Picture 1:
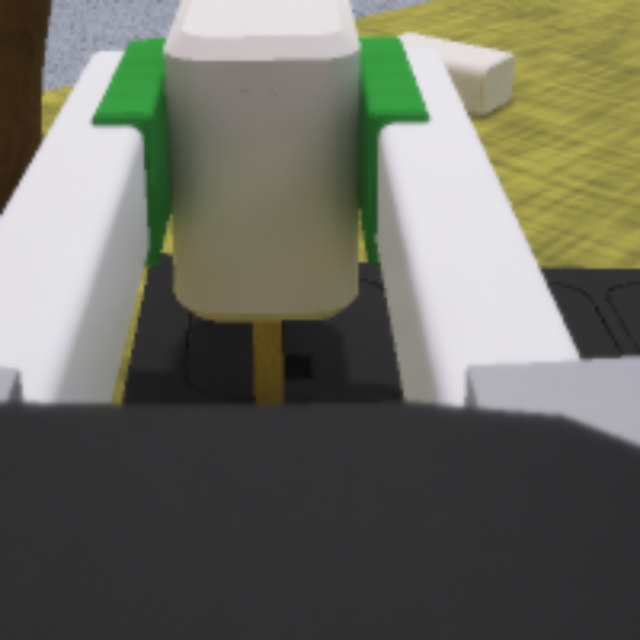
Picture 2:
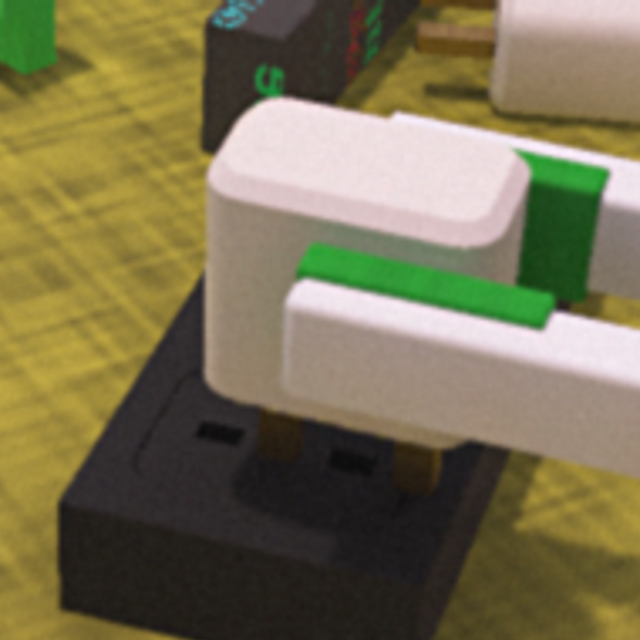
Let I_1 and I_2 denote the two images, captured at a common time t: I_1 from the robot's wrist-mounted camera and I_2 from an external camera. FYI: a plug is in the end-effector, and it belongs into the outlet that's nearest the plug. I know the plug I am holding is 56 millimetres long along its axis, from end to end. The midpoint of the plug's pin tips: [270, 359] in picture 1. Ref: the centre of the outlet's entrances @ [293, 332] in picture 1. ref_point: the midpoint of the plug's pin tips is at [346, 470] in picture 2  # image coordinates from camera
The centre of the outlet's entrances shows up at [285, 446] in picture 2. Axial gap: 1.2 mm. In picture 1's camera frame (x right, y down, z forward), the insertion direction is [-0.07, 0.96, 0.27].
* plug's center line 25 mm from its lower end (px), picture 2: [356, 340]
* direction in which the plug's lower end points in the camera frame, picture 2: [-0.01, 0.66, 0.75]

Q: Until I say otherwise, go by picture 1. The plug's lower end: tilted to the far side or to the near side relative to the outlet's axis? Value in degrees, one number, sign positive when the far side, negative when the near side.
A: 0
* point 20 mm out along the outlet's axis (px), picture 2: [292, 339]
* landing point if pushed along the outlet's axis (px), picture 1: [269, 365]

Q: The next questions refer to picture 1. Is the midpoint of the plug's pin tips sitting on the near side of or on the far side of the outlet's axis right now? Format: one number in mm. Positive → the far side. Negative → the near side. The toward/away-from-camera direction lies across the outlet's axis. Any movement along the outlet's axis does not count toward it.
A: -11.5

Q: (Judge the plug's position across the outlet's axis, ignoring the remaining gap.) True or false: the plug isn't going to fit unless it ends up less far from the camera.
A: False
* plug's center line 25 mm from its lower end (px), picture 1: [267, 210]

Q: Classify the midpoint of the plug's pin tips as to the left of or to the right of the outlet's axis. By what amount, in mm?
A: 3.5 mm left

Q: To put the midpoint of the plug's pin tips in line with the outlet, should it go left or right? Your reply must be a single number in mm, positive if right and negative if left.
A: 3.5
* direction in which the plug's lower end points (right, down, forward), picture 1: [0.00, 0.96, 0.27]
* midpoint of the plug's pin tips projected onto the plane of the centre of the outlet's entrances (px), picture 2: [346, 476]

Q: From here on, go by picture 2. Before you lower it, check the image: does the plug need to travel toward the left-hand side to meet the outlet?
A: Yes

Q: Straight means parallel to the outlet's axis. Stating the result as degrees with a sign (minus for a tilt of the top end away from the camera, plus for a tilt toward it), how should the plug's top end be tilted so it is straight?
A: -4°

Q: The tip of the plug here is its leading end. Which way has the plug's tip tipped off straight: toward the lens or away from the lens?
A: Away from the lens, by 4°.
